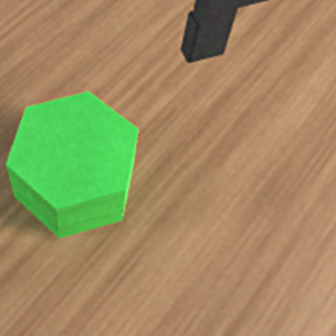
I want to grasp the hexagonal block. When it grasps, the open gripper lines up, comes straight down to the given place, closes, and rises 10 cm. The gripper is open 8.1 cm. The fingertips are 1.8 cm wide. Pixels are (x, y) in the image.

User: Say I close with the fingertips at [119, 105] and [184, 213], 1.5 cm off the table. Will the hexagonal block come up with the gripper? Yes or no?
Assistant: No
